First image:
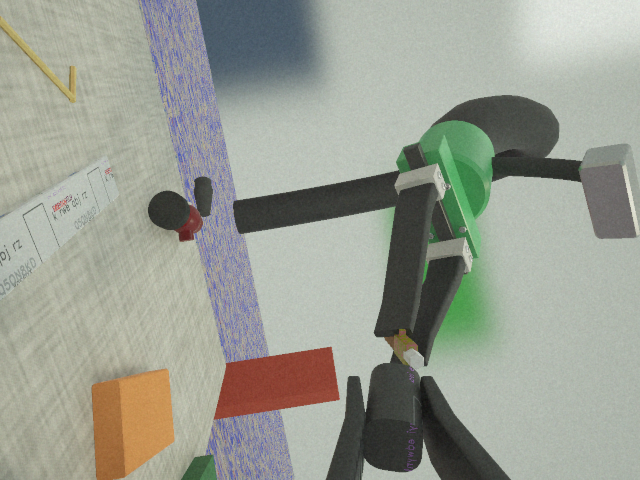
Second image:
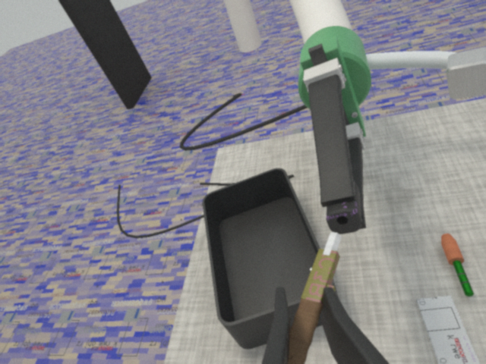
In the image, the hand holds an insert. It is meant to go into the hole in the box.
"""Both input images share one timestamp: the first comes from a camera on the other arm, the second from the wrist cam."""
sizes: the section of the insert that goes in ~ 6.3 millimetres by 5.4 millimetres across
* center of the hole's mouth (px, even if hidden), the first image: (400, 385)
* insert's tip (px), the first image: (417, 361)
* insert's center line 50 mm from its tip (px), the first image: (394, 338)
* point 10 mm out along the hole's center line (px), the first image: (401, 369)
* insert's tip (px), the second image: (335, 235)
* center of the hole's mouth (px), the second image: (342, 220)
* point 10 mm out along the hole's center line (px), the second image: (342, 232)
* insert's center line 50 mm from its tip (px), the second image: (301, 332)
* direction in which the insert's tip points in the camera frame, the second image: [0.43, -0.71, 0.55]
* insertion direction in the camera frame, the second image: [0.24, -0.53, 0.81]
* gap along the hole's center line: 19 mm
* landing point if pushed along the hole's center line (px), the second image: (336, 212)
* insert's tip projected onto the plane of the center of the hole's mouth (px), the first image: (418, 391)

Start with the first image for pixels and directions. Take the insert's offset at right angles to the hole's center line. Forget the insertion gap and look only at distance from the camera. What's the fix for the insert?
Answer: Move it toward the camera.

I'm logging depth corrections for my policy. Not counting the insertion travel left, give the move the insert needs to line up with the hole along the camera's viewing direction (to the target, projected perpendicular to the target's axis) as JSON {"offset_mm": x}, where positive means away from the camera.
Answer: {"offset_mm": -2}

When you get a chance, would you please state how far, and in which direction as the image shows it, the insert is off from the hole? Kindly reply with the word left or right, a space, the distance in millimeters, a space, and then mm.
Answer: right 6 mm

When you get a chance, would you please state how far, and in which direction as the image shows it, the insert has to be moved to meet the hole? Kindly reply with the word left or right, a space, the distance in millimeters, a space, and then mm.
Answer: left 6 mm

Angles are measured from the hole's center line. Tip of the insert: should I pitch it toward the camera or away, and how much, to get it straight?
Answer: Away, 18°

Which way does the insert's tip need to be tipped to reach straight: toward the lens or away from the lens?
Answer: Away from the lens, by 18°.

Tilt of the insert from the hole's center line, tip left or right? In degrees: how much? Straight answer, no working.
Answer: right, 11 degrees

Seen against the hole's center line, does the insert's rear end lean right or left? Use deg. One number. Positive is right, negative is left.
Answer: -11
